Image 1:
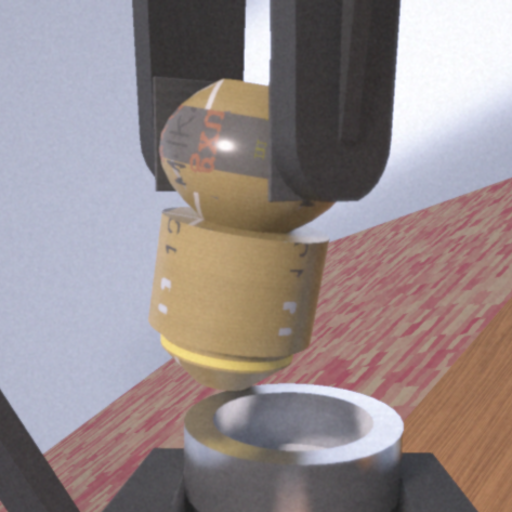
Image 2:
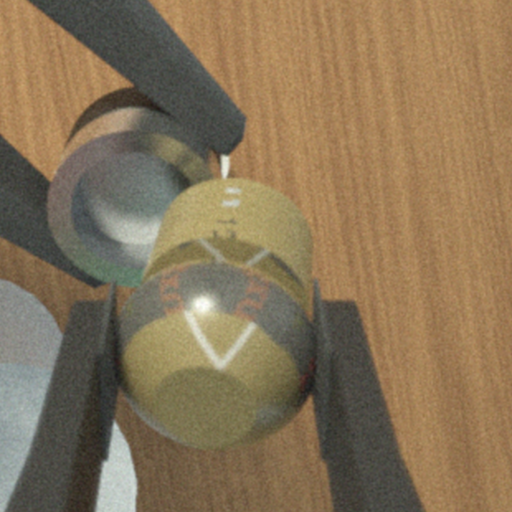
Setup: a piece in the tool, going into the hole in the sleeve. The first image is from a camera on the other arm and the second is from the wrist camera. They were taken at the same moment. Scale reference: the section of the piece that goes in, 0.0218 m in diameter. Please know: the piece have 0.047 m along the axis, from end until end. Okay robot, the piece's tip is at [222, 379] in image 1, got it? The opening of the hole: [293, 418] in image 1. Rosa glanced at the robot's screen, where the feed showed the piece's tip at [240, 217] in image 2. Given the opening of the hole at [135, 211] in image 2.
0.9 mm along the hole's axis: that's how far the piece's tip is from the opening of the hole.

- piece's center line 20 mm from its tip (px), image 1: [240, 262]
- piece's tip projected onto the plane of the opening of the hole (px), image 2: [240, 215]

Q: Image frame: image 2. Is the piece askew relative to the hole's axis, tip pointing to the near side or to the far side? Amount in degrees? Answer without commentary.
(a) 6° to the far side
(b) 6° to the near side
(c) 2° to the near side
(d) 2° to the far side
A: b

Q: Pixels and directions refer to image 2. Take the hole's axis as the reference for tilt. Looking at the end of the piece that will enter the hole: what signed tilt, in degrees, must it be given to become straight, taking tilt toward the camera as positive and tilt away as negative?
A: -6°

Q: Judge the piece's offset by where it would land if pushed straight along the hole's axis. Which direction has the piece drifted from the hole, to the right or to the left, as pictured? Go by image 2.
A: It has drifted to the right.

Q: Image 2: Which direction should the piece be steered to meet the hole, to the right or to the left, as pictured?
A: It should be steered to the left.
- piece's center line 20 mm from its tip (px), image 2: [228, 285]
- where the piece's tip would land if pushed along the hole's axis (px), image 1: [222, 384]
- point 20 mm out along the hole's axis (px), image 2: [125, 269]

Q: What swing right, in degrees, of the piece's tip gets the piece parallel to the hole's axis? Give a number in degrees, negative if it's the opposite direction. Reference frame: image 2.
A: -7
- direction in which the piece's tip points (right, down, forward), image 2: [0.13, -0.46, 0.88]

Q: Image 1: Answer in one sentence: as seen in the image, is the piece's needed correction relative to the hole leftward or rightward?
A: Its needed correction is rightward.

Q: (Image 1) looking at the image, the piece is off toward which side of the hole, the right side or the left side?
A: the left side
